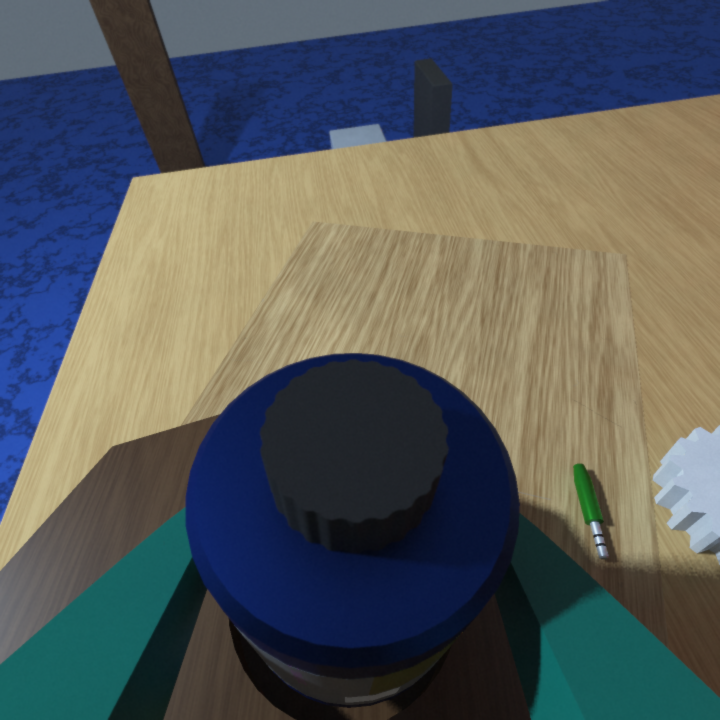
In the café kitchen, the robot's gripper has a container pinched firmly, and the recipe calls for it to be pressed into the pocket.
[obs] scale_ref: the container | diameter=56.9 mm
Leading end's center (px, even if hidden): (351, 579)
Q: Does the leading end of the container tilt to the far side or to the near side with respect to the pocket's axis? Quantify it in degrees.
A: 0°
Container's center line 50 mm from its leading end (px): (353, 502)
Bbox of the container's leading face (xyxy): [254, 490, 447, 696]
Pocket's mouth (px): (344, 583)
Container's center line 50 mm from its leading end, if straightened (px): (353, 502)
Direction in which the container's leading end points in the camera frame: [-0.02, 0.66, 0.75]
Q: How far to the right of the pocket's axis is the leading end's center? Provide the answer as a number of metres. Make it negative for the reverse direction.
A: +0.0020
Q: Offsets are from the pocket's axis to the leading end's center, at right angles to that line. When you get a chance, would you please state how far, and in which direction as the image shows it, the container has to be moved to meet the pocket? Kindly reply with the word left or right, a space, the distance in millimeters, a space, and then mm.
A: left 2.0 mm
